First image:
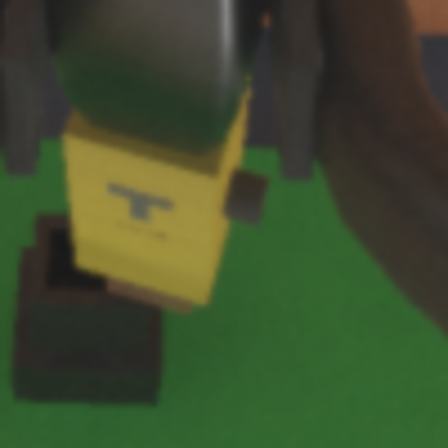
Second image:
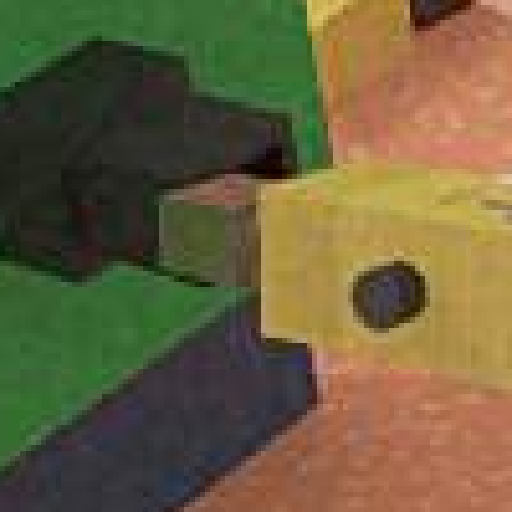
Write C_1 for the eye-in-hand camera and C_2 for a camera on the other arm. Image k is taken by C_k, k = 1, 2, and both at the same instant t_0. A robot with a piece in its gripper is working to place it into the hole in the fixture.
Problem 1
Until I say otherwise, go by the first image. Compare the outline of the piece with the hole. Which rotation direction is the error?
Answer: Clockwise
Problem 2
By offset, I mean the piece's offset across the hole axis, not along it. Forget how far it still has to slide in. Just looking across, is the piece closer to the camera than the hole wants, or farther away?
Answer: closer
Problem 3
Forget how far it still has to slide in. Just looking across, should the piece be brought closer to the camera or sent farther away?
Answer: farther away
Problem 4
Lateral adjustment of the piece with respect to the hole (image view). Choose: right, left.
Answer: Left
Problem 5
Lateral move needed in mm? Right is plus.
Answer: -7 mm
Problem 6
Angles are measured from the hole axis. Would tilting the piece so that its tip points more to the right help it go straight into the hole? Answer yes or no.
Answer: no
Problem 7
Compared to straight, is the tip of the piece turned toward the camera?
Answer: No
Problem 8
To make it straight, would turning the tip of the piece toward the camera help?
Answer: Yes
